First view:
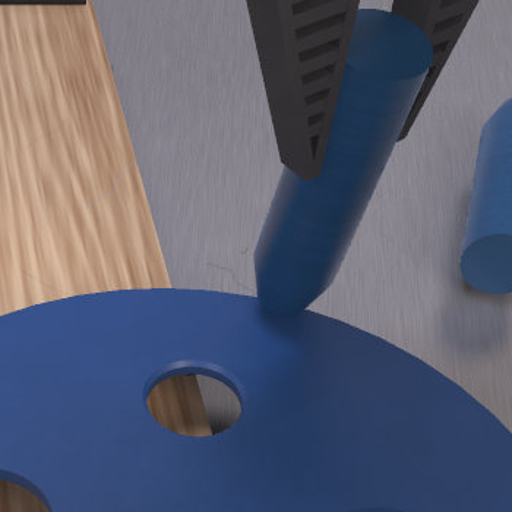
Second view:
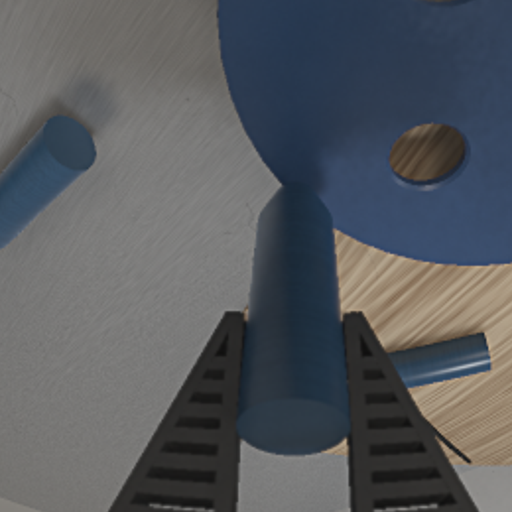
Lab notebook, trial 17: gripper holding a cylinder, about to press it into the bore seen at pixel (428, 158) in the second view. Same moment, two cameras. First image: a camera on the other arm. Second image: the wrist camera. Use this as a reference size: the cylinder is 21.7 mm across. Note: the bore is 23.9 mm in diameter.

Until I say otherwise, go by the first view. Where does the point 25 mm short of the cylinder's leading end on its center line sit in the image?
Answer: (308,229)
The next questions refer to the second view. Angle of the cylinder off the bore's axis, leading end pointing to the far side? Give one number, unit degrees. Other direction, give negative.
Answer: +9.8
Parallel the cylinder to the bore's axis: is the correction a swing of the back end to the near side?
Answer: no
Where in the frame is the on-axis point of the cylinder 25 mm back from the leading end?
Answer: (295,252)
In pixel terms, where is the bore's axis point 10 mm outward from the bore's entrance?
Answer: (435,180)
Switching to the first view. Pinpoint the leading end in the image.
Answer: (282,296)
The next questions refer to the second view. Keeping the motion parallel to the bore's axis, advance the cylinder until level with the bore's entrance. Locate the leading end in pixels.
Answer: (295,194)
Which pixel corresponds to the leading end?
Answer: (295,201)
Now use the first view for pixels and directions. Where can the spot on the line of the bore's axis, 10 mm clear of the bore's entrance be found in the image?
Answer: (198,368)
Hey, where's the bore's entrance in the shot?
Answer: (195,397)
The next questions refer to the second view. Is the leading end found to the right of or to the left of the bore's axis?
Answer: left
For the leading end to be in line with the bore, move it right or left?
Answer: right
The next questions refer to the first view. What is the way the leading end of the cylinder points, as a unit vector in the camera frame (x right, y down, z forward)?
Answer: [-0.14, 0.48, 0.87]
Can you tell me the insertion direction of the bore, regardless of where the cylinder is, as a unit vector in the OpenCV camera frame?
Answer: [-0.03, 0.60, 0.80]
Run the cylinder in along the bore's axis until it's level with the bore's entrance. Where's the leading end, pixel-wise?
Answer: (280,304)
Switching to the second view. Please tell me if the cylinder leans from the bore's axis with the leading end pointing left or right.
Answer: left
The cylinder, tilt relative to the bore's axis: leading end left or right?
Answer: left
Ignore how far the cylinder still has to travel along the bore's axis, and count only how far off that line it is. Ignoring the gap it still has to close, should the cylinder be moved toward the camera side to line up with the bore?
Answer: Yes
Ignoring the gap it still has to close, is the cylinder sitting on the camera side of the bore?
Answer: No
